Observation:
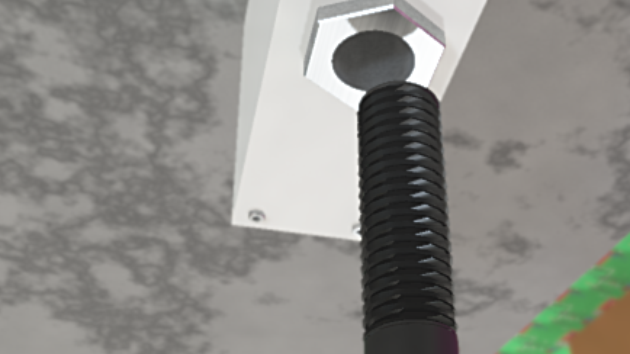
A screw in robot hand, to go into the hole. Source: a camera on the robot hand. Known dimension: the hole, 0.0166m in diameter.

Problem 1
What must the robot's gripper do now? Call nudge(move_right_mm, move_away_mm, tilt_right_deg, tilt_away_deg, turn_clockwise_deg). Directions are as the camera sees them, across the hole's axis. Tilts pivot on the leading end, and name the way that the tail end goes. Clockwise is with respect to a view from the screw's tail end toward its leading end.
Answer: nudge(-4.3, 0.4, 0, -3, 0)
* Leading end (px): (398, 106)
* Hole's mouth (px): (373, 62)
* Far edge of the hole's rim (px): (375, 92)
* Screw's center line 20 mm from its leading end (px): (403, 195)
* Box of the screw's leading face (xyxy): [360, 80, 436, 130]
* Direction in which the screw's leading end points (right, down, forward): [-0.05, -0.89, 0.46]
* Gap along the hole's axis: 12.1 mm
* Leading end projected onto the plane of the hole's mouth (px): (396, 59)
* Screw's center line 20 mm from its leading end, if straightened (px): (403, 192)
